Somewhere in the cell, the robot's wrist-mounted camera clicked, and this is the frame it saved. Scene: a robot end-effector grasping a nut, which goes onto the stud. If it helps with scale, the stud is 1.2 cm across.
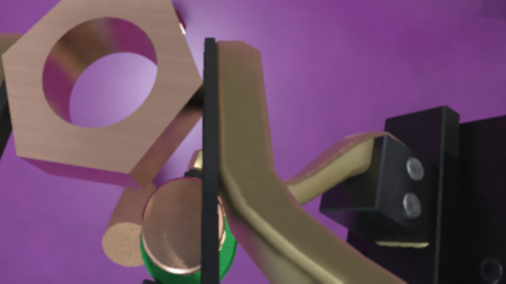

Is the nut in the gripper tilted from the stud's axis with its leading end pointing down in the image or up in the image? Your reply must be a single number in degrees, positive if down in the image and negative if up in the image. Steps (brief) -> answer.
Leading end at [118, 98]
10 mm back along its center line: [100, 69]
If it were straight, that would be at [104, 69]
The difference has a component of 0.5 px up in the image
At about 9.11 px/mm, that's 0.5 / 9.11 = 0.1 mm
Its rear end leans asin(0.1 / 10) = 1° that way, so its leading end points down in the image
Final answer: 1
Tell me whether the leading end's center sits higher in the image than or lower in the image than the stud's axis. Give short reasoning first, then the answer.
Leading end at [118, 98], stud at [182, 222]
Gap along the axis ≈ 15.3 mm
Pushed straight on, it lands at [134, 129]
Its miss has a component of 92.4 px up in the image
Scale that way ≈ 7.56 px/mm
Offset = 92.4 / 7.56 = 12.2 mm
Final answer: Higher
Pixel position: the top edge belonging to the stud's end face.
[184, 176]
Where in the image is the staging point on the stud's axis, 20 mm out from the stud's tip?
[174, 204]
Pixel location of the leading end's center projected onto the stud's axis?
[177, 209]
